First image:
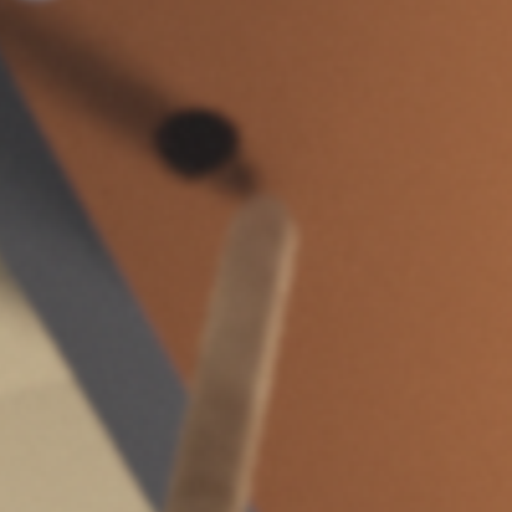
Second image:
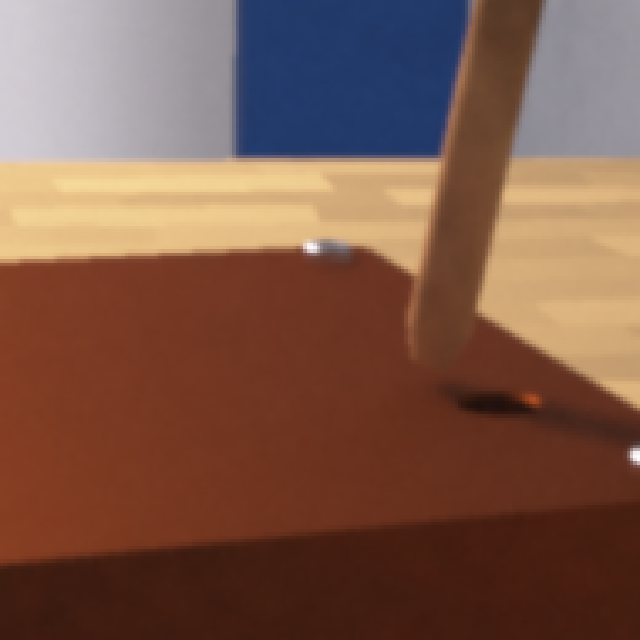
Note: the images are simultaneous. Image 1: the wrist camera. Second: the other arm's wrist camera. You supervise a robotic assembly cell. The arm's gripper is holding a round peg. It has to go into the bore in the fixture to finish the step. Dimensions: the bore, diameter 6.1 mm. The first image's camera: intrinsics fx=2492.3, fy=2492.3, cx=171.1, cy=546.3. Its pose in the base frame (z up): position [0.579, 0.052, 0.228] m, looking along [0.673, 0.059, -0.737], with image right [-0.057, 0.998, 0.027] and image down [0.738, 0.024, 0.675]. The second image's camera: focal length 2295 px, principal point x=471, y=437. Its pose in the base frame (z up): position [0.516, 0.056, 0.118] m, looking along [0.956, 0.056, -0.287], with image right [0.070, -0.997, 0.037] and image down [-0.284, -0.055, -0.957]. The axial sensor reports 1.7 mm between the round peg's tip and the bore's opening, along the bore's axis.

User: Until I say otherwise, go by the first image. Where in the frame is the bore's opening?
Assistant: x=196, y=145
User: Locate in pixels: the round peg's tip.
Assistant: x=266, y=211
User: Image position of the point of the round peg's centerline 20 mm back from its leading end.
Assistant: x=232, y=374
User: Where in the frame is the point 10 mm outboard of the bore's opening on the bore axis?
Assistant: x=201, y=223
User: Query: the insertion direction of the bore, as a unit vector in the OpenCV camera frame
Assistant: [-0.03, -0.67, 0.74]
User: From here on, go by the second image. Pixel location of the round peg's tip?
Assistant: x=432, y=362
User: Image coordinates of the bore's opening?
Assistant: x=498, y=403
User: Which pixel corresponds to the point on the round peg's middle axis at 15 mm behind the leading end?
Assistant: x=472, y=174
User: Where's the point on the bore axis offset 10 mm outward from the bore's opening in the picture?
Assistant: x=503, y=273
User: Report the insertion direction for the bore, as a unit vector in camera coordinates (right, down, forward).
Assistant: [-0.04, 0.96, 0.29]
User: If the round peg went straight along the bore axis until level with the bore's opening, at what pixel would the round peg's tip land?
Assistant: x=431, y=383
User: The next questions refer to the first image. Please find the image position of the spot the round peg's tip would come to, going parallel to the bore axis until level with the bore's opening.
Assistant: x=264, y=199
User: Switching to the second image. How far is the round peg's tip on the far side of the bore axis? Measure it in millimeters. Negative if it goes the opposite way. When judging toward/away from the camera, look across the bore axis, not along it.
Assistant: +5
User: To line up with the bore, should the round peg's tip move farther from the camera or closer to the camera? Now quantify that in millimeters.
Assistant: 5 mm closer
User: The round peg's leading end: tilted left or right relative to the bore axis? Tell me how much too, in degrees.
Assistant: 10° left
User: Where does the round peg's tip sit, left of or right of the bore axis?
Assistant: left
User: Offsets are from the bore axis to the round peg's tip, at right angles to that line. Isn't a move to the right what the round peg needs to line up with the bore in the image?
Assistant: Yes
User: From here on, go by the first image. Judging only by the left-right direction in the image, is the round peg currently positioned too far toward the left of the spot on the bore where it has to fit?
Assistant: No
